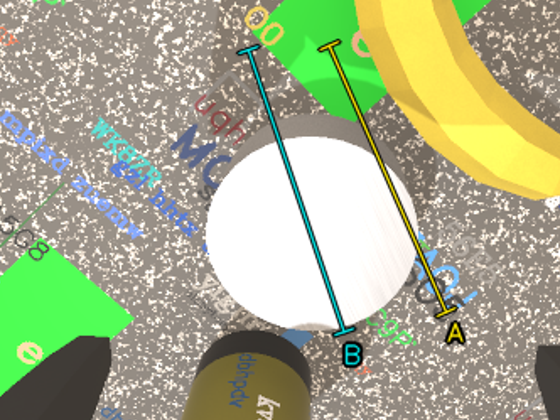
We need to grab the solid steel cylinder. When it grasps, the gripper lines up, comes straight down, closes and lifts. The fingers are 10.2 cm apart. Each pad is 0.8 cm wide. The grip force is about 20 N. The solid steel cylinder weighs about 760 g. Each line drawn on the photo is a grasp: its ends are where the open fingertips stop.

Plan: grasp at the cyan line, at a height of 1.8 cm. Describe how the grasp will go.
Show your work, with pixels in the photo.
Open fingertips: (248, 49) and (344, 331)
Way in: clear.
The fingers overlap it by 1.0 cm from their tips.
Width at the pads: 6.6 cm
Once gripped, the pads press on it head-on.
Weight: about 760 g
Center of mass: (313, 220), 0.2 cm horizontally from the middle of where it's gripped
The pads can hold that.
Answer: It's held firmly, and lifts cleanly.
